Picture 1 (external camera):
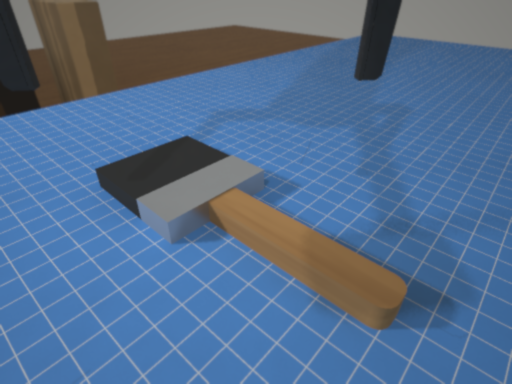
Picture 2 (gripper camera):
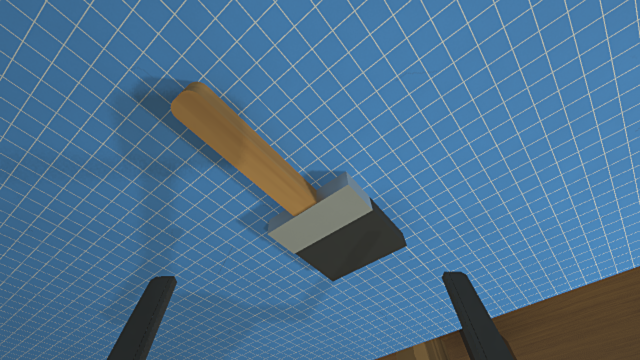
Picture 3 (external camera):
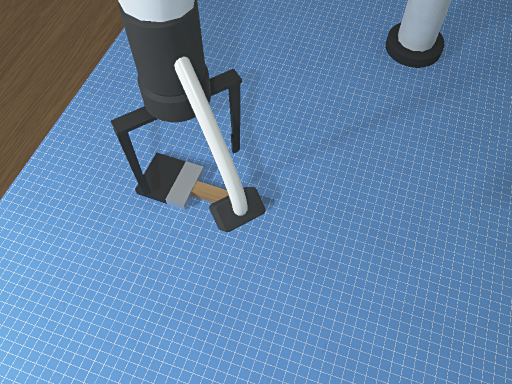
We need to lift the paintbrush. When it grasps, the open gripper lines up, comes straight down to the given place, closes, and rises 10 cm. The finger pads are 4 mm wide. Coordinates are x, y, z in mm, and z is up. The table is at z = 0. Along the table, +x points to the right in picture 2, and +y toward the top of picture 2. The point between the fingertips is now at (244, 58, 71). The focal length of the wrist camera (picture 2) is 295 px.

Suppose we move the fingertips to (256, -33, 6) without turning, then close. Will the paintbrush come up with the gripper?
No

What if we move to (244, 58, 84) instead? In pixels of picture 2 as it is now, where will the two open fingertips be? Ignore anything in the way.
(164, 308) and (454, 302)

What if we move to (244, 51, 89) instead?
(164, 328) and (454, 322)

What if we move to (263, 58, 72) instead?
(224, 278) and (488, 273)
